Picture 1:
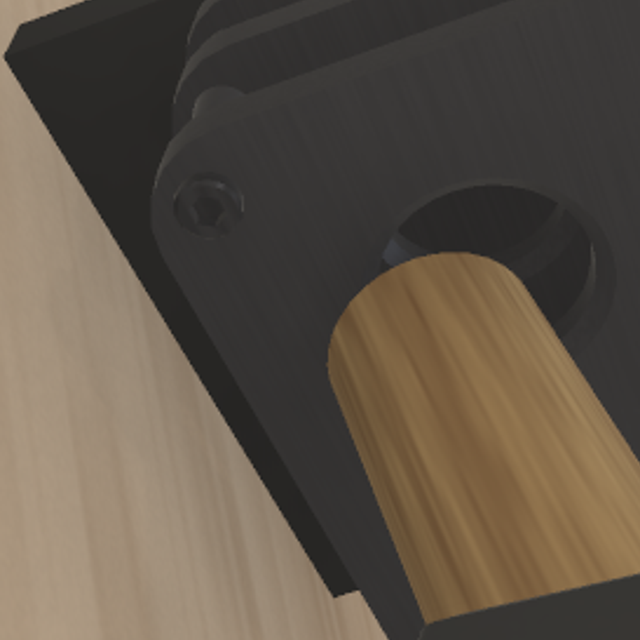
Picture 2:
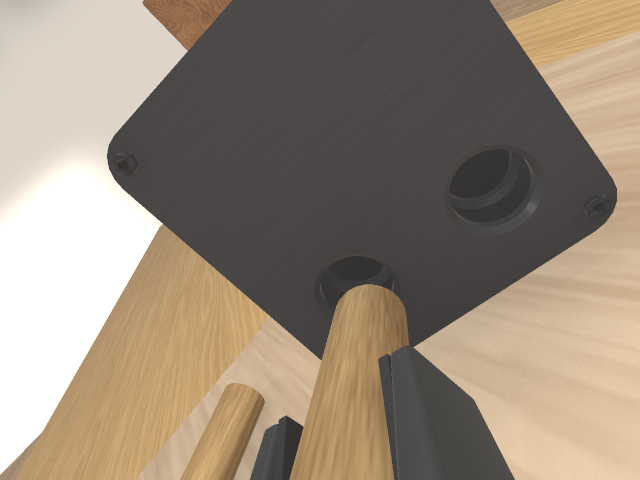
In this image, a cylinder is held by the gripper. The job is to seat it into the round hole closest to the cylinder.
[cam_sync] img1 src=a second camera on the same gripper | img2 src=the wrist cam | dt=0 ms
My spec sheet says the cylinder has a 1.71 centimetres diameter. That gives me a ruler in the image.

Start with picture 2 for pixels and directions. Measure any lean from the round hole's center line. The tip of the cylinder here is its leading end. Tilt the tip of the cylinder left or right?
Left

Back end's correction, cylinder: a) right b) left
a

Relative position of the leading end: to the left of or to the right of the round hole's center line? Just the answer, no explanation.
right

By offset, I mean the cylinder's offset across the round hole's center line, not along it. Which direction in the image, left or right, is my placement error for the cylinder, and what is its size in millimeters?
Right, 3 mm

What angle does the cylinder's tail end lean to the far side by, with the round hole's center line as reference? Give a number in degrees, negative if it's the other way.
-13

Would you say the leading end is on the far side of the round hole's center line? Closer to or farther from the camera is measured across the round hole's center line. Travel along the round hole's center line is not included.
yes
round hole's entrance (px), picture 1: [489, 290]
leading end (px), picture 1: [433, 345]
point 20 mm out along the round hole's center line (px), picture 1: [517, 453]
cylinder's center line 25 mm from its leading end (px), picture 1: [549, 569]
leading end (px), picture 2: [370, 318]
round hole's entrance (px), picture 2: [356, 291]
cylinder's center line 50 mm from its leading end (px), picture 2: [357, 469]
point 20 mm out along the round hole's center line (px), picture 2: [359, 345]
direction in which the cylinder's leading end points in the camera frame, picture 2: [0.14, -0.25, 0.96]
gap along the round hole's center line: 5 mm
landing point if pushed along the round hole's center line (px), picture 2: [369, 305]
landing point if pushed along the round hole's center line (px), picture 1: [429, 306]
